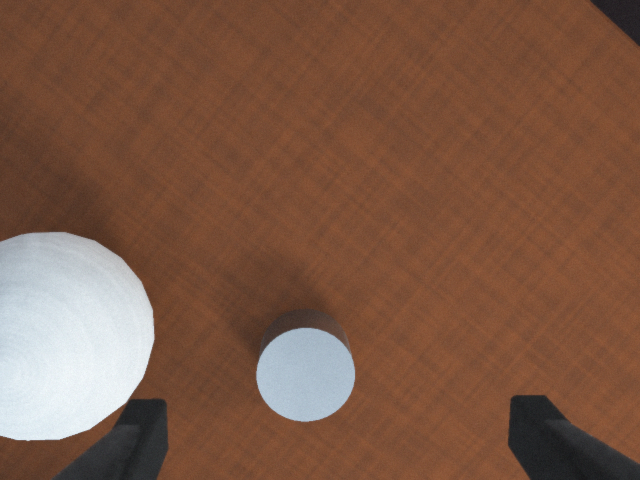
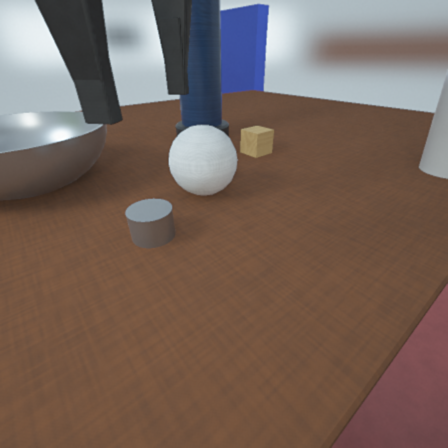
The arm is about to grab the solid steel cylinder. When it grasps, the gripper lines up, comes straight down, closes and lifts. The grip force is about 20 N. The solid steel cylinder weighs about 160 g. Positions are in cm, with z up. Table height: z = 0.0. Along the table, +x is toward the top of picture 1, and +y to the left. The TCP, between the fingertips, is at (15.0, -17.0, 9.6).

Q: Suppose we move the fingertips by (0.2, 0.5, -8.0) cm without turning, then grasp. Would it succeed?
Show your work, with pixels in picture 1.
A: Open fingertips: (198, 314) and (421, 313)
Their height above the table: 1.6 cm
Way in: clear.
The fingers overlap it by 0.7 cm from their tips.
They only catch its edge, so the first finger pushes it aside.
Answer: No
